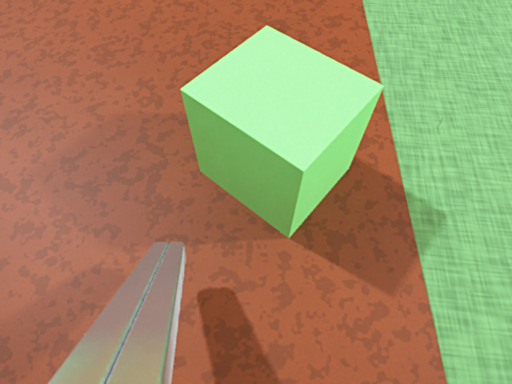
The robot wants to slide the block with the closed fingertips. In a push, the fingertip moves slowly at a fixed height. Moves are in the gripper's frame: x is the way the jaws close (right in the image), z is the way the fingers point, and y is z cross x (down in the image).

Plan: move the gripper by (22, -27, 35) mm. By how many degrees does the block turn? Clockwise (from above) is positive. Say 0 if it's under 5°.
20

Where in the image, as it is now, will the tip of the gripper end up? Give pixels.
(242, 139)

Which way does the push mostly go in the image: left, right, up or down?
up

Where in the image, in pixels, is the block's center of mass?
(278, 135)

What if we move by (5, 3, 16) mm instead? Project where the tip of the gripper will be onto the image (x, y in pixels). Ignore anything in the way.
(194, 231)
